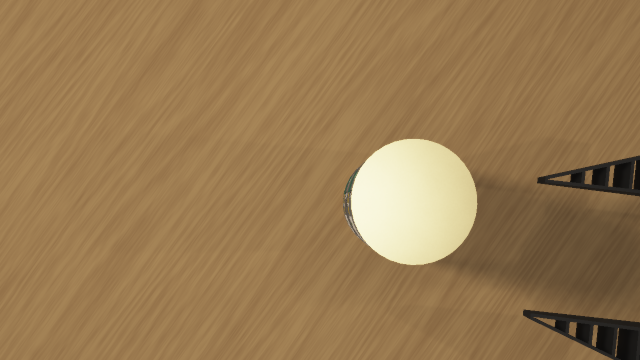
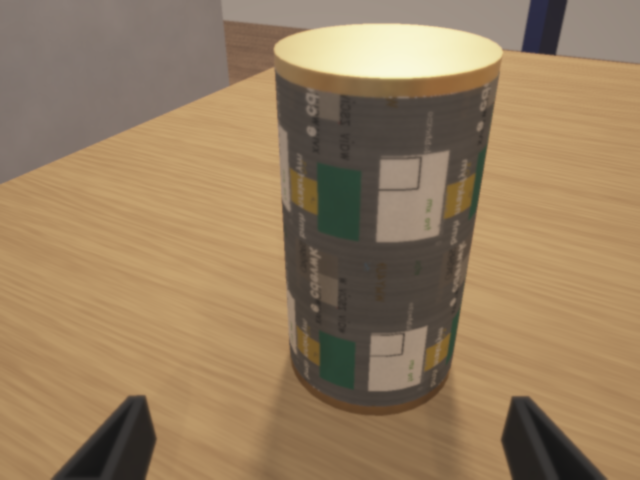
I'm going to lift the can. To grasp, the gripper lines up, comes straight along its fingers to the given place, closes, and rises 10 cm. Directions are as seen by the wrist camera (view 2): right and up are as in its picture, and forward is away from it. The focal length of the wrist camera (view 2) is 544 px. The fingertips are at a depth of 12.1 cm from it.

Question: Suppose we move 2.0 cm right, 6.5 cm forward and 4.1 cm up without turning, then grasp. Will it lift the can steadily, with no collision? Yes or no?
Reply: Yes
